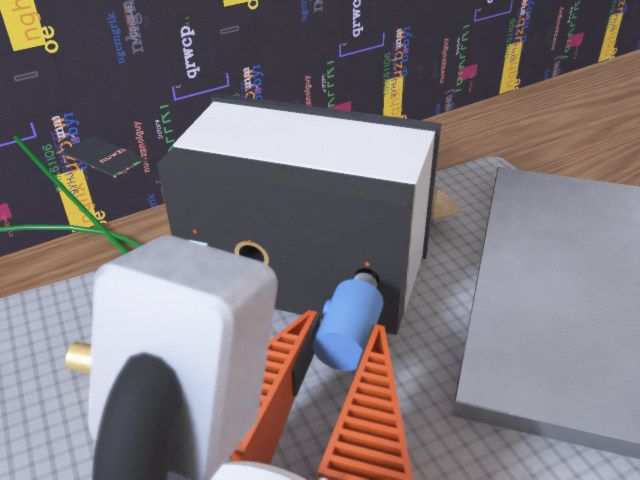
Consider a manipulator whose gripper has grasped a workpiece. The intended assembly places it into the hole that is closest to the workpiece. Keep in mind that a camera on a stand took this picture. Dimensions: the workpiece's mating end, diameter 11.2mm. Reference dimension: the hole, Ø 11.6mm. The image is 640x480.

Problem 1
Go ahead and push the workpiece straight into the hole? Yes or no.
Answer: Yes. It's lined up and straight, so push it straight in.

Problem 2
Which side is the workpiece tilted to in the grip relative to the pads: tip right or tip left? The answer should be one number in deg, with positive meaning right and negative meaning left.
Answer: 0
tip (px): [365, 281]
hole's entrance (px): [366, 278]
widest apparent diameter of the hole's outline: 25 px
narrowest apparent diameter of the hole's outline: 18 px
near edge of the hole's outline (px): [370, 269]
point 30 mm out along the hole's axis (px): [349, 322]
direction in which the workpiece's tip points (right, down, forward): [0.30, -0.60, 0.74]
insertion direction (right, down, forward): [0.30, -0.61, 0.73]
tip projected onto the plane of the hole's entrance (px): [366, 278]
